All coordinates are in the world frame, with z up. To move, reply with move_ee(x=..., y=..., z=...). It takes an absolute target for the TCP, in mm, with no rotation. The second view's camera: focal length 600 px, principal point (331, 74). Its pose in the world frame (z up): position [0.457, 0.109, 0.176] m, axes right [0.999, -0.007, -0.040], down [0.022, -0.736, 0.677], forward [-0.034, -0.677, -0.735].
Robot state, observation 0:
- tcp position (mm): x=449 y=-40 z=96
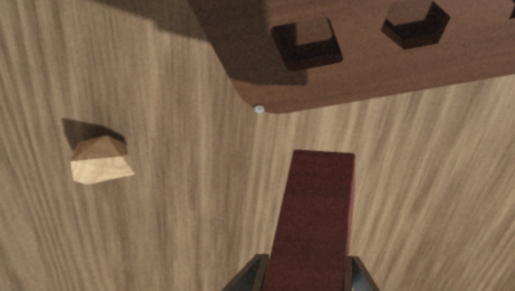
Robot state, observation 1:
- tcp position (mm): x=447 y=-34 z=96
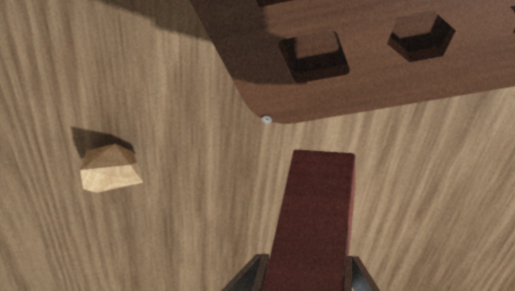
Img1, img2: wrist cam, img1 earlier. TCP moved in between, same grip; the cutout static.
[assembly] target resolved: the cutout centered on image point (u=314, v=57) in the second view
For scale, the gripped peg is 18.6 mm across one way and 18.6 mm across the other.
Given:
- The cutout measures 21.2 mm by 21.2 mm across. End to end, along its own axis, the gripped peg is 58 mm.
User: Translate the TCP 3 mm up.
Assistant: move_ee(x=447, y=-34, z=99)

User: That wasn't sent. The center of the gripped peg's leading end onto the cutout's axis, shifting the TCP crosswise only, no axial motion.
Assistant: move_ee(x=441, y=-27, z=96)

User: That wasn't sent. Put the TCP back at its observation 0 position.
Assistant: move_ee(x=449, y=-40, z=96)
